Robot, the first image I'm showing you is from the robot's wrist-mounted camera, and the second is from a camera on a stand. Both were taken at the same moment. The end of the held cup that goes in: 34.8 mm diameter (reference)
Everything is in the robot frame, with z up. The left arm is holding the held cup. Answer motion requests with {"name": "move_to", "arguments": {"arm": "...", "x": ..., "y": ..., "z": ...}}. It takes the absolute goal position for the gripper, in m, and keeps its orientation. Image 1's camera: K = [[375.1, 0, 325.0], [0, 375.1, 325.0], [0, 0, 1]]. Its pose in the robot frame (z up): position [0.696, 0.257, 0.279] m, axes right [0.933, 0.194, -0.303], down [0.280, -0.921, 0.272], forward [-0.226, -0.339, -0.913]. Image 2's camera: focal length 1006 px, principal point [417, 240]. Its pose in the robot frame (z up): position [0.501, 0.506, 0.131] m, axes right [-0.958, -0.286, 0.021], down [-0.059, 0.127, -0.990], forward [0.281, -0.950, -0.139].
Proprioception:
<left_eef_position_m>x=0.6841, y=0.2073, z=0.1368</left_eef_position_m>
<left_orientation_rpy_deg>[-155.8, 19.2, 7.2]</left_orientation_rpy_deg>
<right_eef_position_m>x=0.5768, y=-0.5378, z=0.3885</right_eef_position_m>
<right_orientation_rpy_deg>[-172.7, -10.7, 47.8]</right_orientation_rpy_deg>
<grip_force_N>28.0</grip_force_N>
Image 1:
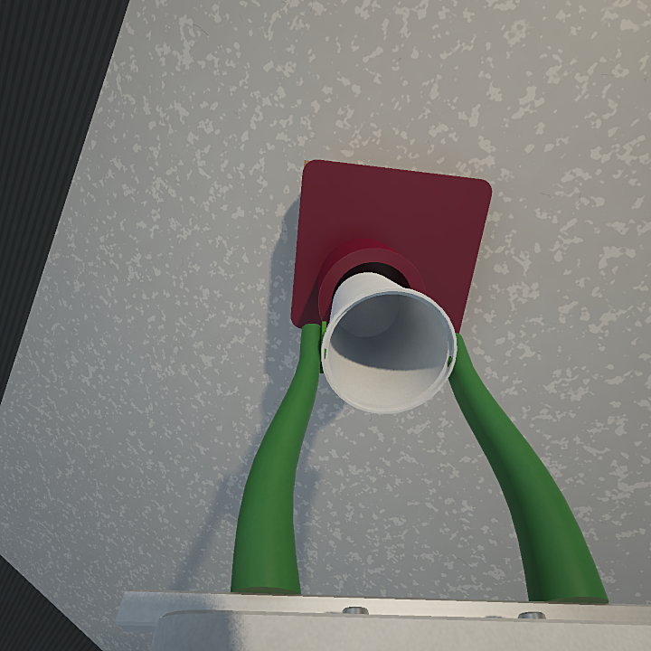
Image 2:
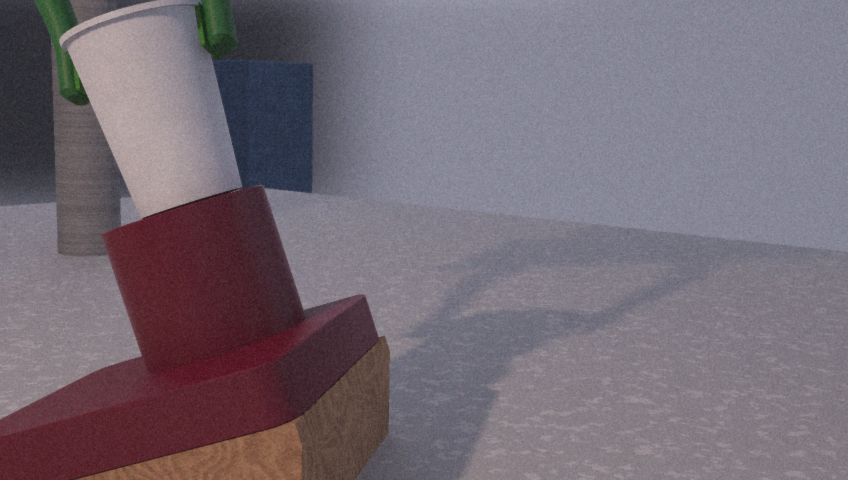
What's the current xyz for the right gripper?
x=0.5768, y=-0.5378, z=0.3885

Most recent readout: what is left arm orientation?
[-155.8, 19.2, 7.2]

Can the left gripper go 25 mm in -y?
{"name": "move_to", "arguments": {"arm": "left", "x": 0.6841, "y": 0.1823, "z": 0.1368}}
